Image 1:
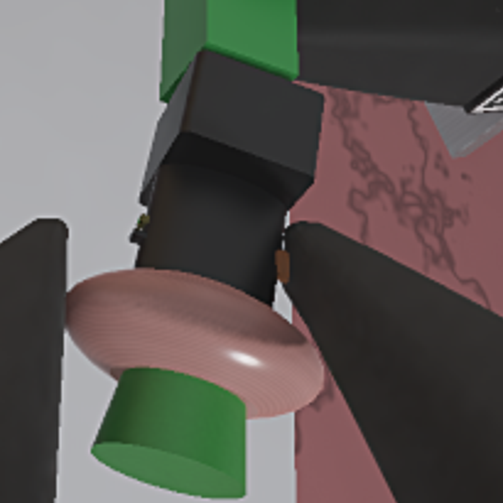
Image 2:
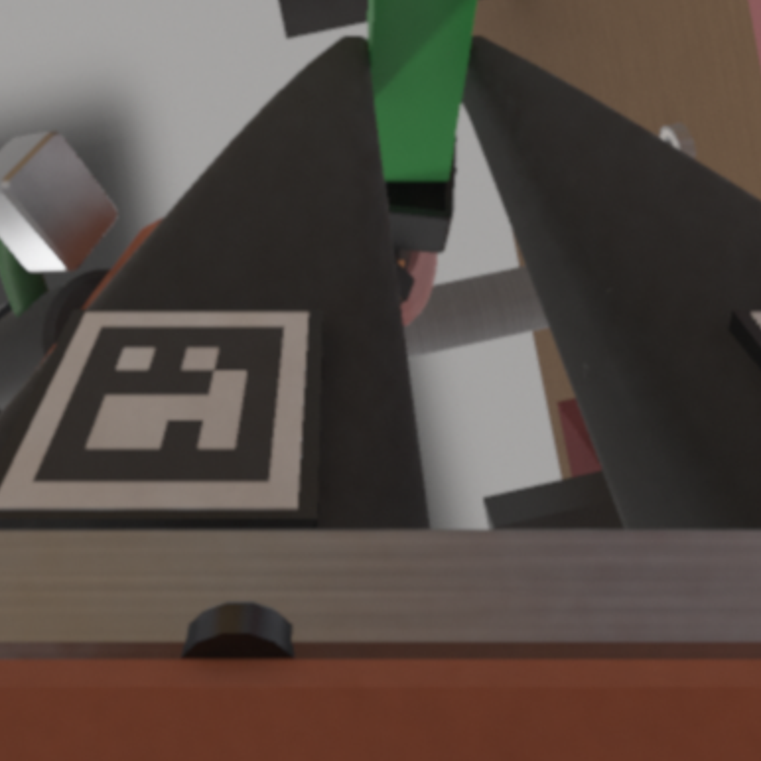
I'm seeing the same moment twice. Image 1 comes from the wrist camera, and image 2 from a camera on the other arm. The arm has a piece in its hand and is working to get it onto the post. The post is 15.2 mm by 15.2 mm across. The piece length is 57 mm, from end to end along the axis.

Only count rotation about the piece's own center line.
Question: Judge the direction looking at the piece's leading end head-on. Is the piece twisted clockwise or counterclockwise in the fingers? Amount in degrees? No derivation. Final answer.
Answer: counterclockwise, 15.0°
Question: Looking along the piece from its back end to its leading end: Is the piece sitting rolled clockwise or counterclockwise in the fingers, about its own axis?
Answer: clockwise
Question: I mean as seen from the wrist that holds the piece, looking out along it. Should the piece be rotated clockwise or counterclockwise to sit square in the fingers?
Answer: counterclockwise
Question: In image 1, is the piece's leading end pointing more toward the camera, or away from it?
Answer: away
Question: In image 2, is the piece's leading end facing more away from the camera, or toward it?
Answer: toward
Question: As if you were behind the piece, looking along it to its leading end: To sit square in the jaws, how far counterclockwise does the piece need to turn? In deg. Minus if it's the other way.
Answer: 15.0
